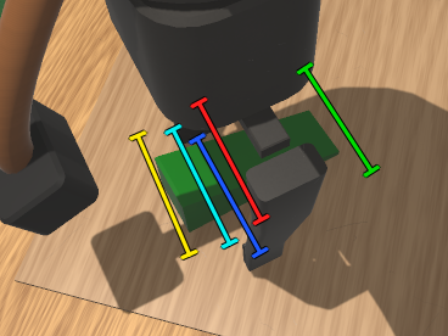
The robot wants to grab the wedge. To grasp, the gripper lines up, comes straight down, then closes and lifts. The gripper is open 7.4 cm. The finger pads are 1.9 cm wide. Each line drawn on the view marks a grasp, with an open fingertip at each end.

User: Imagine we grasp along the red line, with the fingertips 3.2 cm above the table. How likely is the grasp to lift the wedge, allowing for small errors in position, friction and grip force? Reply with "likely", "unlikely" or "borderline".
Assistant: unlikely
